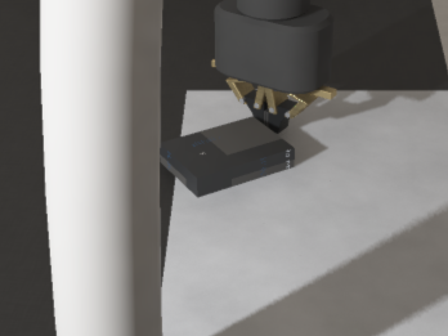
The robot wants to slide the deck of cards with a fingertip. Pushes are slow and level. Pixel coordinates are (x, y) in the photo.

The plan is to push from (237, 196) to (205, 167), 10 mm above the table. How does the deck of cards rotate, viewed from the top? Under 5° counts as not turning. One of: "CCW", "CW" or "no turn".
CW
